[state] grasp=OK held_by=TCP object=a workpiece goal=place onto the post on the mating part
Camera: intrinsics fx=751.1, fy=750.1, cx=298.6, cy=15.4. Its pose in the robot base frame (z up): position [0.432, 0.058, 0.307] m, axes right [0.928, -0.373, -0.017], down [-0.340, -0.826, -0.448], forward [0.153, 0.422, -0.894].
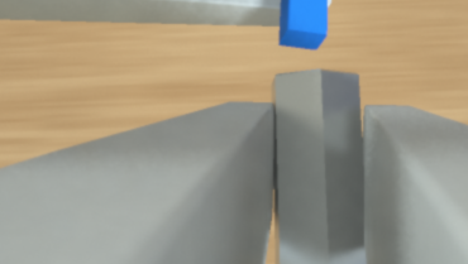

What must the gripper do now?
Swing the workpiece's rear end 4° to the left and 11° nearer to the camera, pivoting on its leading end. Twist it 8° clockwise, as seen from its rear end. Move the workpiece 1.9 mm to the left and 1.9 mm further from the camera. Then push it straight on.
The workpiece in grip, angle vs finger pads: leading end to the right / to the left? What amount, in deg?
Left, 3°
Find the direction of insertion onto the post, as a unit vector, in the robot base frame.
[0.40, 0.92, 0.01]
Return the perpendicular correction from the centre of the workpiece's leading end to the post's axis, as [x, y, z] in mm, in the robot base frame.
[-1.7, 0.8, -1.8]
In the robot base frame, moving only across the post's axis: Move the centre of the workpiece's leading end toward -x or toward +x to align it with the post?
-x
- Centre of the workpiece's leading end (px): [313, 77]
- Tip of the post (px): [302, 40]
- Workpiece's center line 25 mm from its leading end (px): [320, 253]
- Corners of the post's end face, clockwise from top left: [287, 29], [327, 34], [316, 50], [277, 45]
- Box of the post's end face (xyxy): [277, 29, 327, 50]
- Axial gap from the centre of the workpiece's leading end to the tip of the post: 7.0 mm
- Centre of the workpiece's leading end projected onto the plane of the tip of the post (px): [314, 35]
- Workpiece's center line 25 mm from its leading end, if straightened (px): [310, 251]
